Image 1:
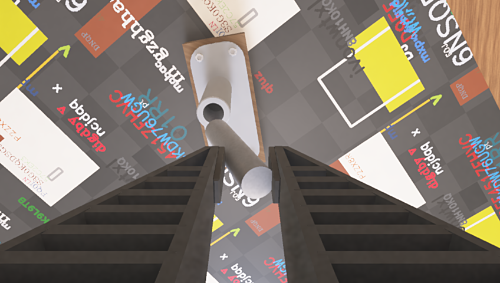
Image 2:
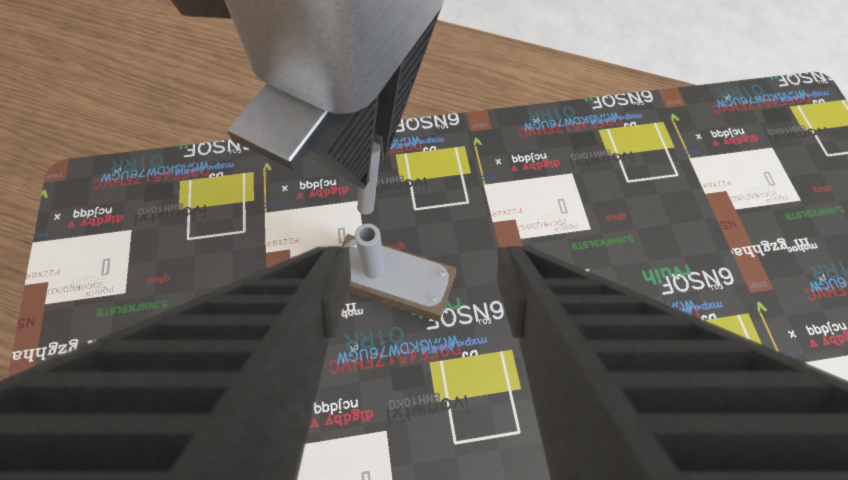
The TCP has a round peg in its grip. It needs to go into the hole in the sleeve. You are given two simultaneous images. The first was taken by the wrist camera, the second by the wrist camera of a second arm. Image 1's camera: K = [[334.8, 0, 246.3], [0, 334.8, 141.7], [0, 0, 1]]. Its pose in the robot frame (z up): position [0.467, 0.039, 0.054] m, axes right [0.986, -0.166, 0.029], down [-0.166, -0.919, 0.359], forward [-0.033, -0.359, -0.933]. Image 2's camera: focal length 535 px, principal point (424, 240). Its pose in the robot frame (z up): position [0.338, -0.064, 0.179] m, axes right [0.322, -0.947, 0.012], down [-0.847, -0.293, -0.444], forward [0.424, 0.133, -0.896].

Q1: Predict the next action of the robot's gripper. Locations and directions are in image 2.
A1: Tilt the round peg's rear end 11 degrees left and 13 degrees to the near side, pivoting on its tip. Move the round peg 1.4 mm left and 2.4 mm to the near side. Then slide it straight in.
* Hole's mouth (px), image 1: (213, 113)
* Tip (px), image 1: (217, 131)
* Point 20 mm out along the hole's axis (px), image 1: (209, 129)
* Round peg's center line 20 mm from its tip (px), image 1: (234, 152)
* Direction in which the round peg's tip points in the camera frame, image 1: [-0.32, -0.34, 0.88]
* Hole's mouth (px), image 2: (367, 234)
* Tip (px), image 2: (365, 208)
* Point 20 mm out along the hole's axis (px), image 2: (364, 216)
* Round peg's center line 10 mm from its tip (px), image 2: (366, 193)
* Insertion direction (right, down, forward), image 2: [-0.01, 0.44, 0.90]
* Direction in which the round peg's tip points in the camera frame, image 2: [-0.15, 0.66, 0.74]
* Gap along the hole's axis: 23.2 mm
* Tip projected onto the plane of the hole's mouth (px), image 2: (369, 229)
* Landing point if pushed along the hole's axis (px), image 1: (220, 112)
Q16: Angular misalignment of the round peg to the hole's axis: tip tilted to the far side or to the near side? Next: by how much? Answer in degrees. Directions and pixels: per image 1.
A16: 4 degrees to the far side
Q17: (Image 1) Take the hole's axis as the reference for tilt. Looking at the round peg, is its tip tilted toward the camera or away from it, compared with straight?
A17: away
